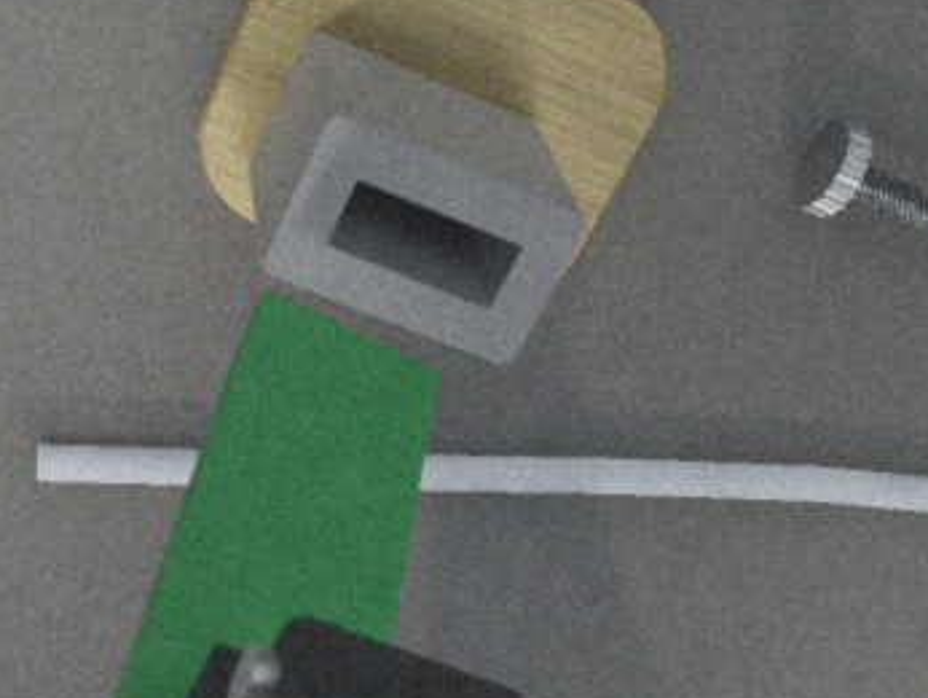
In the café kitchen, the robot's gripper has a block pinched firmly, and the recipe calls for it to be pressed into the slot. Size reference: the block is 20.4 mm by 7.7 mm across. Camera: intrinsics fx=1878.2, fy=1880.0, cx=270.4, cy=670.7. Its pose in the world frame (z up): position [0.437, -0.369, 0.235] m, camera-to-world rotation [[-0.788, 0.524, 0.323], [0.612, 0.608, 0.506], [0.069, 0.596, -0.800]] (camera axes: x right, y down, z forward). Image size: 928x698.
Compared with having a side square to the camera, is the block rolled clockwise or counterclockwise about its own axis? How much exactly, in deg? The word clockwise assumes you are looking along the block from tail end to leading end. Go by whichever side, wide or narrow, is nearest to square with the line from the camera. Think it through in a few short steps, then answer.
Across its leading end, its midline runs from (261, 315) to (416, 390)
Square to the camera, that would run from (255, 331) to (423, 376)
So it's rolled about 12° clockwise
So: 12 degrees clockwise

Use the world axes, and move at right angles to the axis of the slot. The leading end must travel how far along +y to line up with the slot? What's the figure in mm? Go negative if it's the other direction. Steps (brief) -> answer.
Move right ≈ 12.0 mm, along [-0.93, 0.38, 0.00]
Move to the far side ≈ 0.2 mm, along [0.38, 0.93, 0.00]
y: 12.0 × 0.38 + 0.2 × 0.93 = 4.7 mm
So: 4.7

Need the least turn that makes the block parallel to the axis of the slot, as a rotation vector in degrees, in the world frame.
[-6, -12, 0]

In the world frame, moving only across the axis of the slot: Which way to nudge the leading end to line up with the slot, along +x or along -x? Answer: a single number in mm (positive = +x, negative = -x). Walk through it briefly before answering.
Move right ≈ 12.0 mm, along [-0.93, 0.38, 0.00]
Move to the far side ≈ 0.2 mm, along [0.38, 0.93, 0.00]
x: 12.0 × -0.93 + 0.2 × 0.38 = -11.1 mm
So: -11.1

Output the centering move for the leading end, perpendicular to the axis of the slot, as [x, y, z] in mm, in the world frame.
[-11.1, 4.7, 0.0]

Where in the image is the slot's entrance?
(424, 246)

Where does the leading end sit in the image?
(339, 353)

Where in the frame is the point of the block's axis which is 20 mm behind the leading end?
(312, 456)

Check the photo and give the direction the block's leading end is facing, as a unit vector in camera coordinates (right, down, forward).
[0.16, -0.63, 0.76]

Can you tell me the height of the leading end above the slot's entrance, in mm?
19.8

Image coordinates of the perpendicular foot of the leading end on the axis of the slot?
(450, 324)

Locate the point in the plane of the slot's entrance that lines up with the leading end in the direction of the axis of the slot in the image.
(322, 273)
